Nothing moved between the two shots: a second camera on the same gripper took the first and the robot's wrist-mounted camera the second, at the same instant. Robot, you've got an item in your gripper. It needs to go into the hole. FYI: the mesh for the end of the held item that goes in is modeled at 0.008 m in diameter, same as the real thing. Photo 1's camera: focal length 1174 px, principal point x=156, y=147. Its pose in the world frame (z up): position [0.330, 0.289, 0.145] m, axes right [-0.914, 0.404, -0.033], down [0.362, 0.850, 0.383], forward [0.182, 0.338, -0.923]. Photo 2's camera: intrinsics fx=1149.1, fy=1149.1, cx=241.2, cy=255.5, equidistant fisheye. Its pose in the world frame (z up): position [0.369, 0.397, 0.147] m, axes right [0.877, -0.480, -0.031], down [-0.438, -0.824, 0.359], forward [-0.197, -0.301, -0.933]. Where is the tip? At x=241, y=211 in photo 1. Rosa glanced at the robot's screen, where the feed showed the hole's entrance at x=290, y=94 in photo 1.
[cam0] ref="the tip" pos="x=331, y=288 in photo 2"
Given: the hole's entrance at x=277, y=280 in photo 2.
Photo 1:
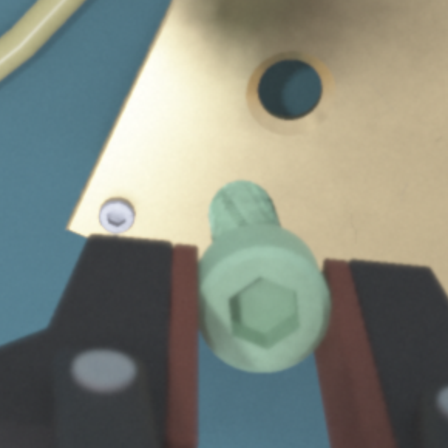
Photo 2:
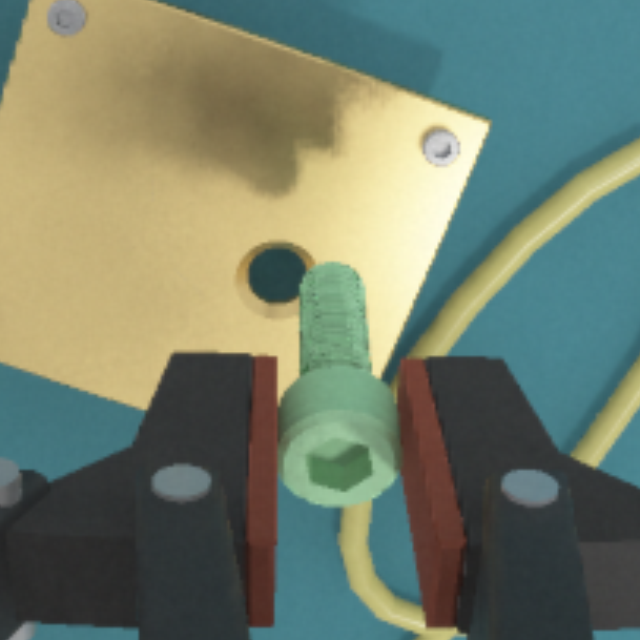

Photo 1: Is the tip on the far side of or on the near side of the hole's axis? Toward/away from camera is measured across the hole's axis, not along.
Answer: far side
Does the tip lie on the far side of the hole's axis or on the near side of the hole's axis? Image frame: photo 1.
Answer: far side
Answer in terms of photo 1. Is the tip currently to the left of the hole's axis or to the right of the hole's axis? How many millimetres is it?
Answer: left, 8 mm
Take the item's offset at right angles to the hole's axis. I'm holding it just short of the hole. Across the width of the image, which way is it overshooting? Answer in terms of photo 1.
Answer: To the left.
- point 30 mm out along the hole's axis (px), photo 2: x=277, y=379
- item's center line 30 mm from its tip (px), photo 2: x=338, y=448
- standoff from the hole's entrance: 21 mm
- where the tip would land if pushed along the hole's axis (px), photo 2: x=325, y=228
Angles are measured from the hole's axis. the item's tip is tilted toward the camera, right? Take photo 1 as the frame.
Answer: no
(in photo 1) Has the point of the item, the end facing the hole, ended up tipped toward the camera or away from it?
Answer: Away from it
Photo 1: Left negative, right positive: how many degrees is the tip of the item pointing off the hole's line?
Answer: -3°
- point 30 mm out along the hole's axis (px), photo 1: x=311, y=188
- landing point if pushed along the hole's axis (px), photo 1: x=236, y=143
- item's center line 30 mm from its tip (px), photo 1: x=261, y=303
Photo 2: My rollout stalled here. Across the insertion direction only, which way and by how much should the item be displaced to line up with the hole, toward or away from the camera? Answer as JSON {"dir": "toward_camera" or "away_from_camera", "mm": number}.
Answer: {"dir": "away_from_camera", "mm": 7}
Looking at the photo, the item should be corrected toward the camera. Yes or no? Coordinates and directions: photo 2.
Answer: No
